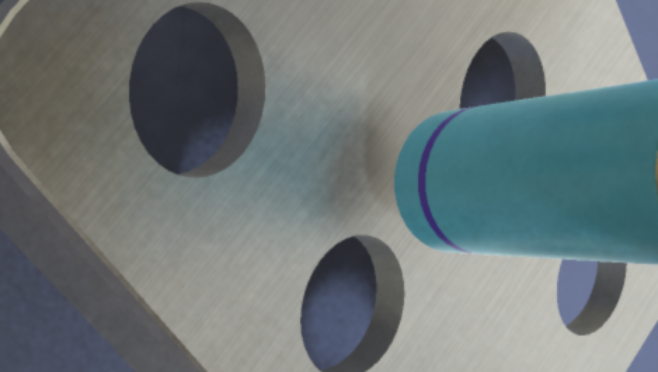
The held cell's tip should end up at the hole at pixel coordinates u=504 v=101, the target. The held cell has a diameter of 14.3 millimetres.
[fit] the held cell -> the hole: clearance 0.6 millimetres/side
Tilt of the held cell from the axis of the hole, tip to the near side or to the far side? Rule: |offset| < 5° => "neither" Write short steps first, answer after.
If it were straight, the held cell would be seen about 53° from end-on
It's seen about 40° from end-on
Its back end leans 53 - 40 = 13° to the near side, so its tip points to the far side
Answer: Far side
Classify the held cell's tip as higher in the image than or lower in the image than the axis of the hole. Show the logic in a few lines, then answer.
Tip at x=451, y=181, hole at x=504, y=101
Gap along the axis ≈ 6.0 mm
Pushed straight in, it lands at x=403, y=177
Its miss has a component of 80.0 px toward the bottom of the picture
Scale that way ≈ 9.17 px/mm
Offset = 80.0 / 9.17 = 8.7 mm
Answer: Lower
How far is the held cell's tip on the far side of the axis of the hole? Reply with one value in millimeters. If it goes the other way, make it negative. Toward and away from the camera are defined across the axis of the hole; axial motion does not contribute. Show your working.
Tip at x=451, y=181, hole at x=504, y=101
Gap along the axis ≈ 6.0 mm
Pushed straight in, it lands at x=403, y=177
Its miss has a component of 92.4 px to the near side
Scale that way ≈ 5.86 px/mm
Offset = 92.4 / 5.86 = 15.8 mm
Answer: -15.8
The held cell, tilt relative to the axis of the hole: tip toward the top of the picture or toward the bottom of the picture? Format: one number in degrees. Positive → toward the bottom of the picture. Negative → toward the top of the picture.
6
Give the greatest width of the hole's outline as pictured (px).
139 px
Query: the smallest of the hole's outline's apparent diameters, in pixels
84 px
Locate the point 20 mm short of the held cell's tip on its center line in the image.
x=624, y=174
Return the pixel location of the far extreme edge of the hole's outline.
x=545, y=105
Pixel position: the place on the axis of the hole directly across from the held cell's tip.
x=554, y=102
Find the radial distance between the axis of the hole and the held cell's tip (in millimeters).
18.0 mm
